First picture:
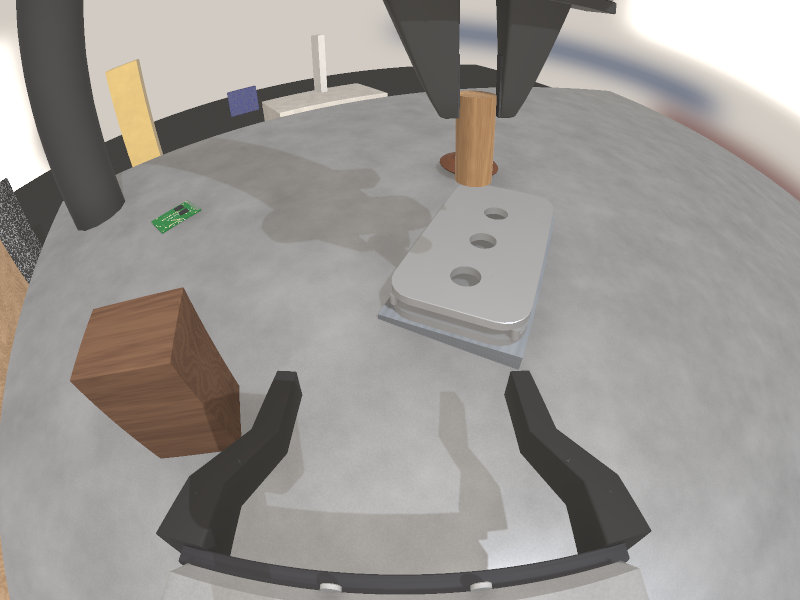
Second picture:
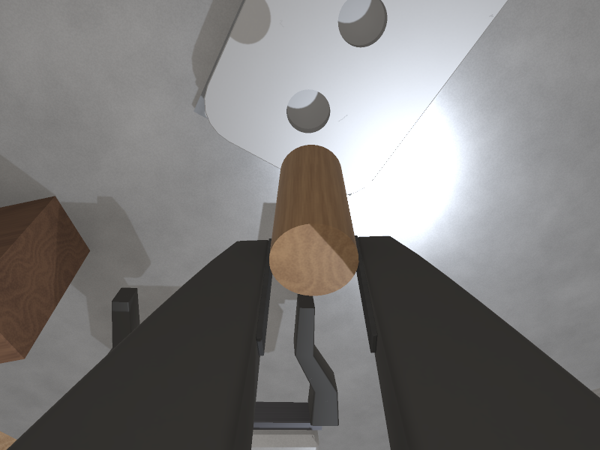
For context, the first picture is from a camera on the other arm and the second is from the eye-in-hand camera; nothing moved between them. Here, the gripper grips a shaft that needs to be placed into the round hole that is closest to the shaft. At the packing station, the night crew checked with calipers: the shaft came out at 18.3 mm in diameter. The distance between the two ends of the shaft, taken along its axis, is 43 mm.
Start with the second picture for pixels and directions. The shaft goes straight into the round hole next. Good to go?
Yes. It's lined up and straight, so slide it straight in.
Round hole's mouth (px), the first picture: (465, 276)
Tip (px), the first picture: (473, 179)
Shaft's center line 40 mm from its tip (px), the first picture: (476, 101)
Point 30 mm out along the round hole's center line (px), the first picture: (469, 234)
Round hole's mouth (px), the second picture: (308, 111)
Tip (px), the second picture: (311, 174)
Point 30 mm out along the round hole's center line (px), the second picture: (309, 135)
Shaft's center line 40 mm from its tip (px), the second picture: (313, 252)
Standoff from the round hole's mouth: 63 mm
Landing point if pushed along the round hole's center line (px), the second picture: (308, 112)
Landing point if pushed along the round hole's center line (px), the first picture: (466, 276)
